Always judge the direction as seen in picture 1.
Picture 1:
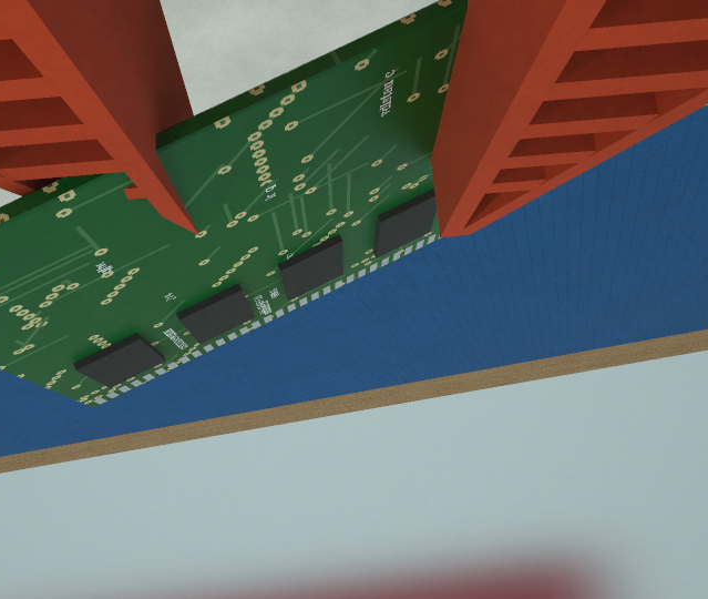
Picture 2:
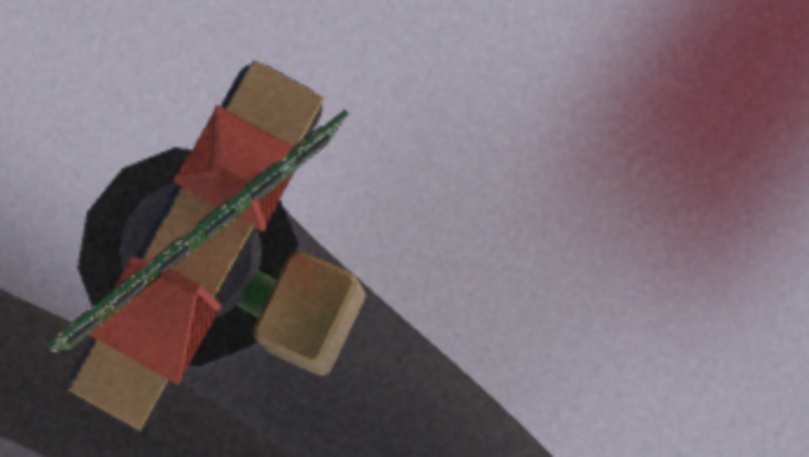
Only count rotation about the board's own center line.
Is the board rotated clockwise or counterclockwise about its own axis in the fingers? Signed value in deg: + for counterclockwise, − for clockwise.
23
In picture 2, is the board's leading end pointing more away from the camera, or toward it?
toward
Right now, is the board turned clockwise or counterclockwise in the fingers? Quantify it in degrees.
counterclockwise, 23 degrees
